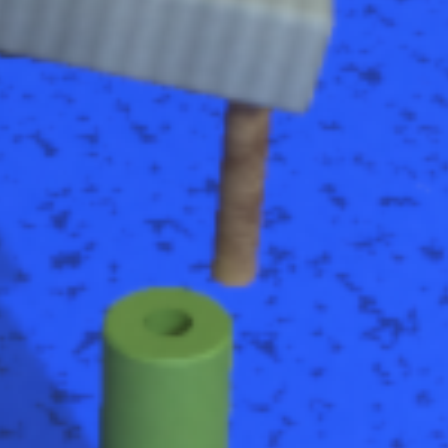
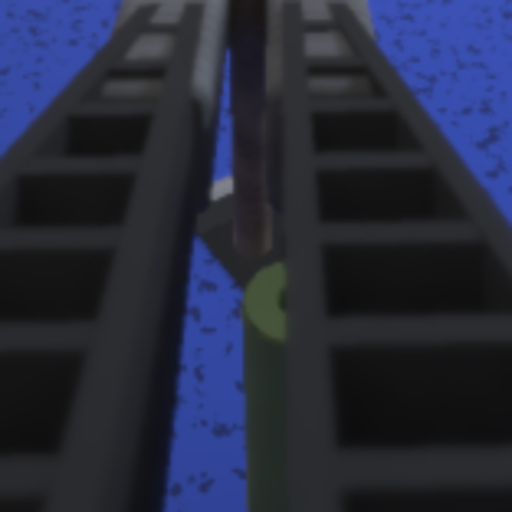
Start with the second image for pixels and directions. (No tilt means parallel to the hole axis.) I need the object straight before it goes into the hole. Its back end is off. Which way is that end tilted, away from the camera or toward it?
Away from the camera.
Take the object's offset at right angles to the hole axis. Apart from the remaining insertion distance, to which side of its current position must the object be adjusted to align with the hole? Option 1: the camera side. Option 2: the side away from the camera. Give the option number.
1
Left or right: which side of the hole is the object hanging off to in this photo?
left
